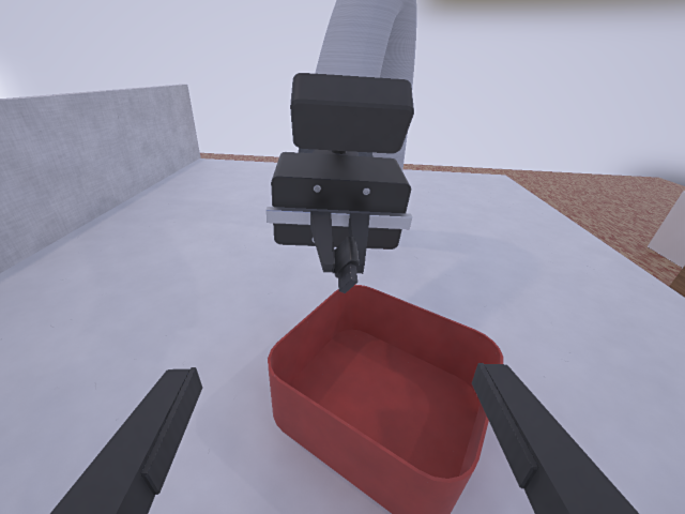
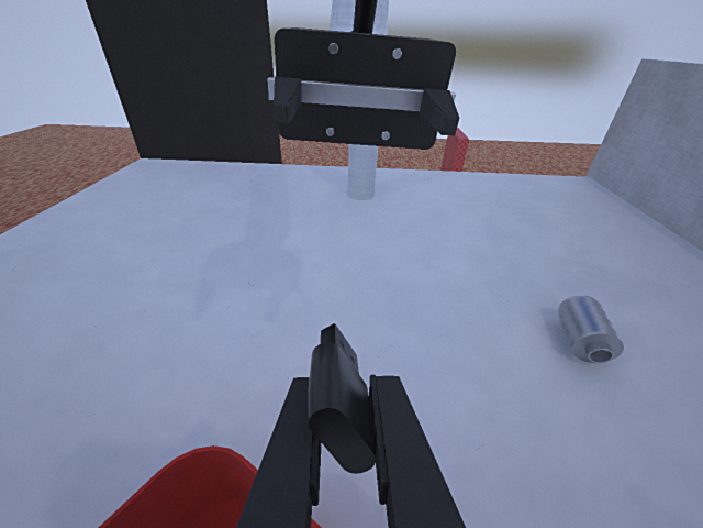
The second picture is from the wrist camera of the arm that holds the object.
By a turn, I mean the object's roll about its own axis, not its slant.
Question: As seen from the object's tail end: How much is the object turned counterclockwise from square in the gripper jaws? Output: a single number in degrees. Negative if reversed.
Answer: 30
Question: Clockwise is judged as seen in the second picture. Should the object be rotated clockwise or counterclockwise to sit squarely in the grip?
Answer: Clockwise
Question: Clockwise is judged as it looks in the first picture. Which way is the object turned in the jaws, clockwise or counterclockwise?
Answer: Clockwise
